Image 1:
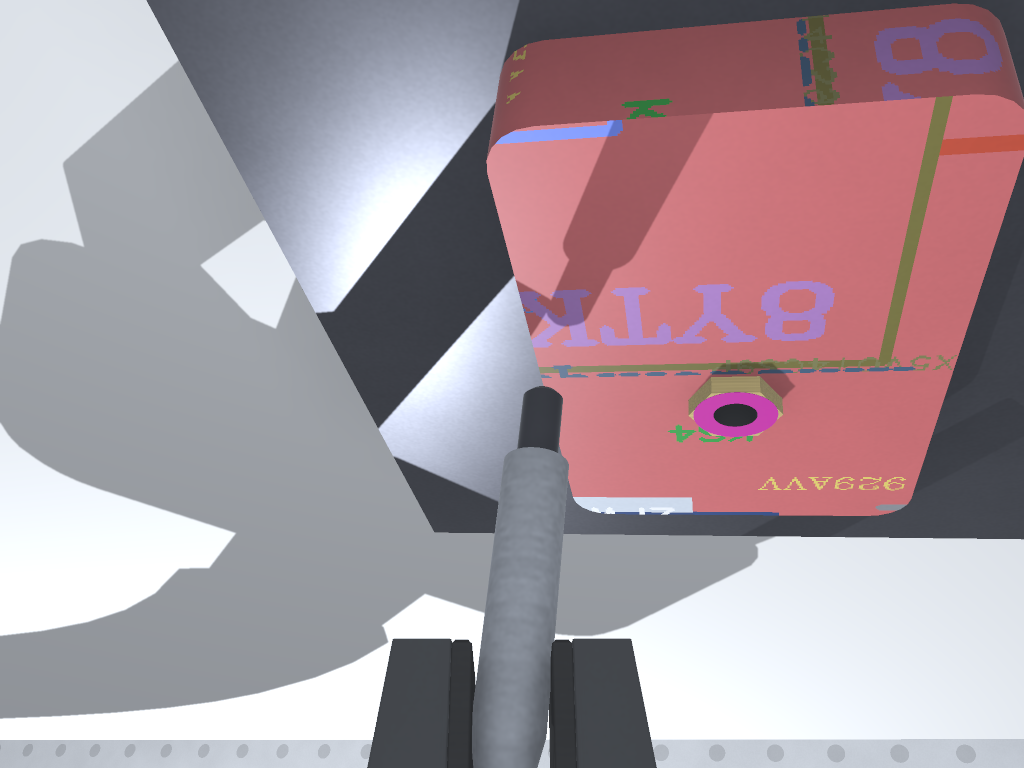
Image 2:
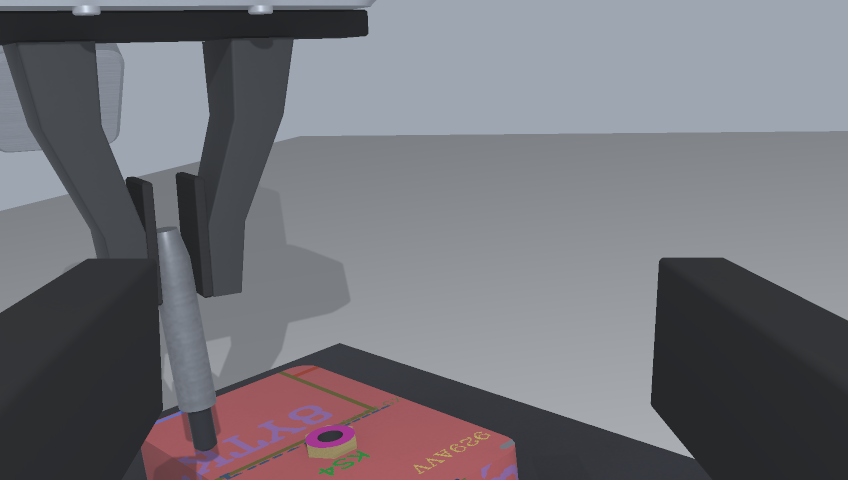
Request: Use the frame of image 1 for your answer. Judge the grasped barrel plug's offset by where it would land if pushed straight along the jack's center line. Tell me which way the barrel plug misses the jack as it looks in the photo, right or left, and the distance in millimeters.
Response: Left, 27 millimeters
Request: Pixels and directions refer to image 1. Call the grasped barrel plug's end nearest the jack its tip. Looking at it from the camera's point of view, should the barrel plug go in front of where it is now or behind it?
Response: behind
